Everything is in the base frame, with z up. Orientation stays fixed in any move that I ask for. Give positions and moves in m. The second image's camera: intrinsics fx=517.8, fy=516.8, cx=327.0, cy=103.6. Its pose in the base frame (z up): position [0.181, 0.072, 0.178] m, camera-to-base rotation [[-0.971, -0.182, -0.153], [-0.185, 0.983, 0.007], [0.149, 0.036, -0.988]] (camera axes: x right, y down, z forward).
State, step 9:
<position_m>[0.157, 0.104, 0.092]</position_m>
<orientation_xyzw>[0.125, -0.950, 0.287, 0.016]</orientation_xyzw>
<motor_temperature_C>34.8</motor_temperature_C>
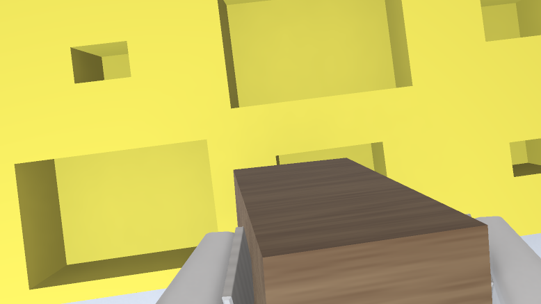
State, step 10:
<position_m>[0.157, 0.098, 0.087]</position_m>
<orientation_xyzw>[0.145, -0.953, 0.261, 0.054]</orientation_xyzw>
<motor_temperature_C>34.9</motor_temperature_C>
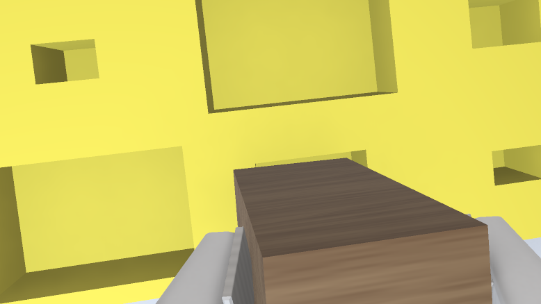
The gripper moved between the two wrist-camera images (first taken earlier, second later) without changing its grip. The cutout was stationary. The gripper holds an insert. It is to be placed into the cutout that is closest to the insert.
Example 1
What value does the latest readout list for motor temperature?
34.9 C
